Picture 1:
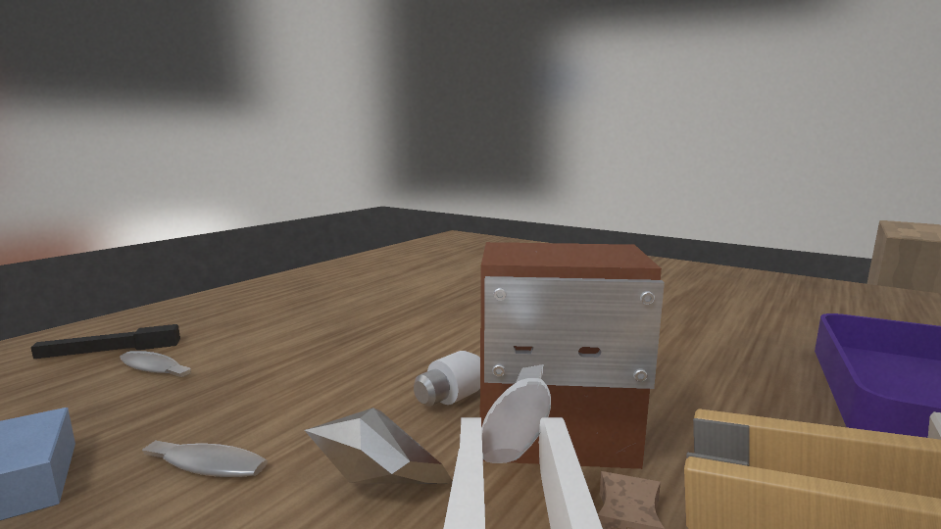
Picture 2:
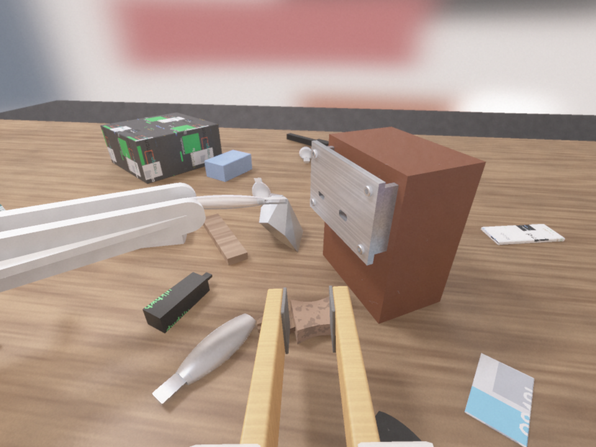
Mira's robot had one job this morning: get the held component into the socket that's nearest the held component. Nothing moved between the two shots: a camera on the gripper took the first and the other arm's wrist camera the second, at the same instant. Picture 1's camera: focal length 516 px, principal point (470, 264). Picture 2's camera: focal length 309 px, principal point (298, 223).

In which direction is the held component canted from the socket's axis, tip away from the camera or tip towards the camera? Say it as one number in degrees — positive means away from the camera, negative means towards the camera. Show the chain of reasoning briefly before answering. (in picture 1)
Tip at (533, 370)
50 mm back along its center line: (505, 446)
If it were straight, that would be at (543, 465)
The difference has a component of 18.2 px towards the camera
At about 3.79 px/mm, that's 18.2 / 3.79 = 4.8 mm
Its back end leans asin(4.8 / 50) = 6° that way, so its tip points away from the camera
=> +6

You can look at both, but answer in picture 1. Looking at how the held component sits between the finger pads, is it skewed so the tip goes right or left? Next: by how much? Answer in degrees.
14° right

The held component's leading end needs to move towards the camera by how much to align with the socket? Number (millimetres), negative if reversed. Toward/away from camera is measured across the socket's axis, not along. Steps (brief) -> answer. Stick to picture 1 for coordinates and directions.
Picture 1: tip at (533, 370), socket at (523, 350)
Picture 2: tip at (286, 200), socket at (321, 195)
Let g be the gap along the axis, d the offset away from picture 1's camera, and s the offset to the right in picture 1
s ≈ 3.0 mm
In picture 1 it looks 6.6 mm out along the axis: 0.4 g + 0.92 d - 0.02 s = 6.6
In picture 2 it looks 18.5 mm out along the axis: 0.91 g + 0.16 d - 0.38 s = 18.5
Solving: g = 22.0 mm, d = -2.3 mm
=> -2.3

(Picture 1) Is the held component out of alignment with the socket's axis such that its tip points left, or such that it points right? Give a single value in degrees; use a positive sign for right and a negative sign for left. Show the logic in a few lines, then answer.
Tip at (533, 370)
50 mm back along its center line: (505, 446)
If it were straight, that would be at (543, 465)
The difference has a component of 35.9 px left
At about 4.31 px/mm, that's 35.9 / 4.31 = 8.3 mm
Its back end leans asin(8.3 / 50) = 10° that way, so its tip points right
=> +10

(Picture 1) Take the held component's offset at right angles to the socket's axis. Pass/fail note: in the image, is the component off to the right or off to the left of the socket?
Off to the right

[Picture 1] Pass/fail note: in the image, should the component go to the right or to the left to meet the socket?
To the left

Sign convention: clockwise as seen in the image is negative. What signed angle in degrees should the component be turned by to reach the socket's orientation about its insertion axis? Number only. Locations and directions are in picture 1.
-17

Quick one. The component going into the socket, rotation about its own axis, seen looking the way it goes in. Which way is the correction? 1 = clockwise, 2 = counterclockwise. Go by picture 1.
1
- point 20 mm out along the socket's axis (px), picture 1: (525, 374)
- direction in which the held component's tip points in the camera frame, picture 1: [0.25, -0.16, 0.96]
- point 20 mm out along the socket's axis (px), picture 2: (288, 202)
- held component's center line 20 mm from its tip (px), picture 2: (247, 201)
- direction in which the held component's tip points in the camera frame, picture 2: [0.97, -0.04, 0.23]
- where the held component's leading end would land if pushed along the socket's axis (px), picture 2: (323, 193)
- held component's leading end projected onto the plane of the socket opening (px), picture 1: (531, 343)

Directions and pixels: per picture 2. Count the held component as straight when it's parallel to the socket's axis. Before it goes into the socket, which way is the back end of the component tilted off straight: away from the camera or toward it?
The back end is tilted 7° away from the camera.

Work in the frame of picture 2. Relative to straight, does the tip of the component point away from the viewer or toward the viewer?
toward
